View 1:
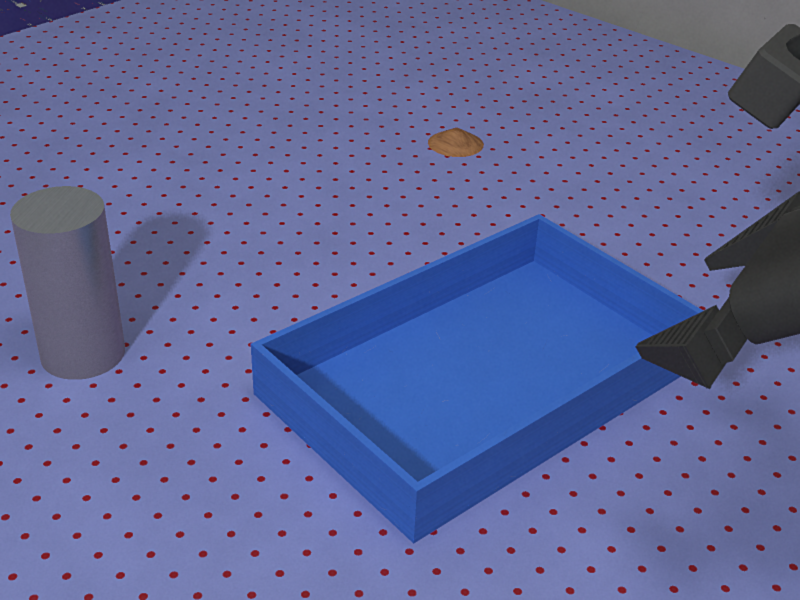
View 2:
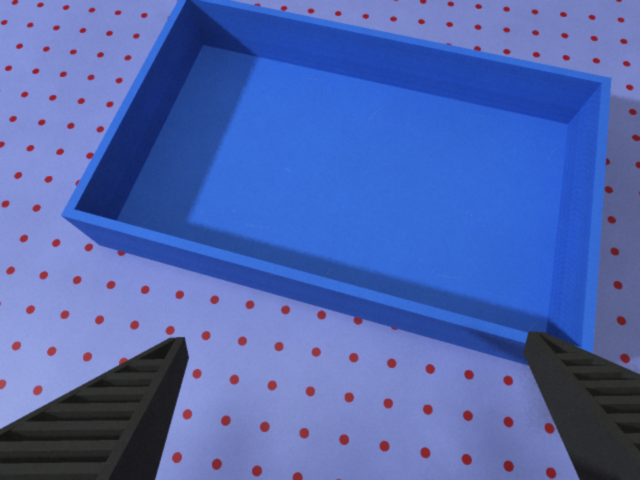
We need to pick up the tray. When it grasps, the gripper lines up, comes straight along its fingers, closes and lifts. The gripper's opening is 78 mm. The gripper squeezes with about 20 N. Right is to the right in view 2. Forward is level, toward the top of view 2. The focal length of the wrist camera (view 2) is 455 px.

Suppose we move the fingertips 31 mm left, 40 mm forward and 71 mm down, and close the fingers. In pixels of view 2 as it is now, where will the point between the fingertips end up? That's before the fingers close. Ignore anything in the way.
[265, 271]

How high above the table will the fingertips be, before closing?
24 mm

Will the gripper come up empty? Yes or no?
Yes

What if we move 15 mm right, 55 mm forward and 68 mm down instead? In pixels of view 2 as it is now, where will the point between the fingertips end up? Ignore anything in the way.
[378, 235]

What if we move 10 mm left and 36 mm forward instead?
[314, 206]

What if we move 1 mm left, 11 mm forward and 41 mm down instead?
[344, 330]

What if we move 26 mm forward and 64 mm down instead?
[344, 302]
